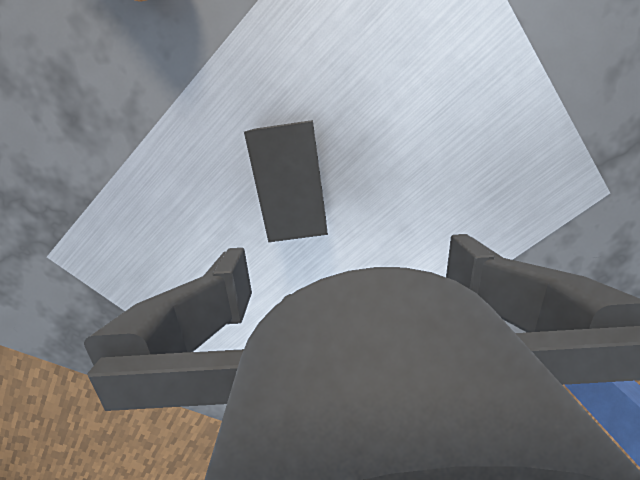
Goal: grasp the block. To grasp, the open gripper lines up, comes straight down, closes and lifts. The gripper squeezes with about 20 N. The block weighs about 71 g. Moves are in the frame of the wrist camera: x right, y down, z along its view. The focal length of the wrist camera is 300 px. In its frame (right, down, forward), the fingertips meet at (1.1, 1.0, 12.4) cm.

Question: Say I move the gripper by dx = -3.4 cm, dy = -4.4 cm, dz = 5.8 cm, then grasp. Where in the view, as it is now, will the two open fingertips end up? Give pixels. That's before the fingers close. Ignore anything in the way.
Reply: (214, 189) and (349, 180)

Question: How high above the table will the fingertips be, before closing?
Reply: 2.4 cm

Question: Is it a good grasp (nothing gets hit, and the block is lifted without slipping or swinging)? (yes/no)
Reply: yes

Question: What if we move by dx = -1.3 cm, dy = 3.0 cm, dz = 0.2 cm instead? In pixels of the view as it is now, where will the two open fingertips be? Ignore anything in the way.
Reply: (218, 340) and (413, 329)

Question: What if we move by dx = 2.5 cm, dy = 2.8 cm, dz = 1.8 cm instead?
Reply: (309, 326) and (483, 316)

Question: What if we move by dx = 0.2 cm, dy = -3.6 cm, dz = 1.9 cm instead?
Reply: (263, 190) and (434, 179)

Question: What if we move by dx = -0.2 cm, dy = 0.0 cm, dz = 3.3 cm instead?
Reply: (260, 264) and (417, 255)

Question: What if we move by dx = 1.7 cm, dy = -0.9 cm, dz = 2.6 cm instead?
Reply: (294, 247) and (458, 237)

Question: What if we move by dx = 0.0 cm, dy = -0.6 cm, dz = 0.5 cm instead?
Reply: (251, 255) and (443, 244)

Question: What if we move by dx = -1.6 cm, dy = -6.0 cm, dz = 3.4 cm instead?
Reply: (233, 150) and (388, 140)

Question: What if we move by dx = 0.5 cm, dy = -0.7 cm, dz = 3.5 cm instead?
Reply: (273, 250) and (428, 241)
